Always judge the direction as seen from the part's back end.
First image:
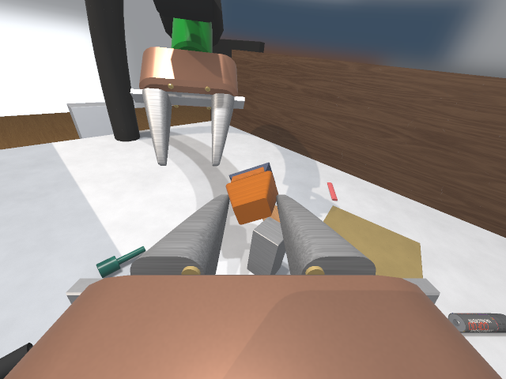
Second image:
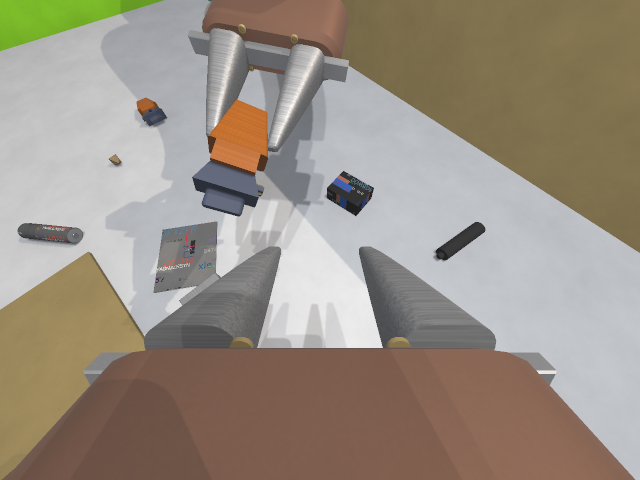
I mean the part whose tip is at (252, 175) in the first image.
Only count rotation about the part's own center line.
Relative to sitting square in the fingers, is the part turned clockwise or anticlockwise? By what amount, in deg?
Anticlockwise, 18°

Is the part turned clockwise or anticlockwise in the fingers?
Anticlockwise

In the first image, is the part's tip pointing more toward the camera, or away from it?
Away
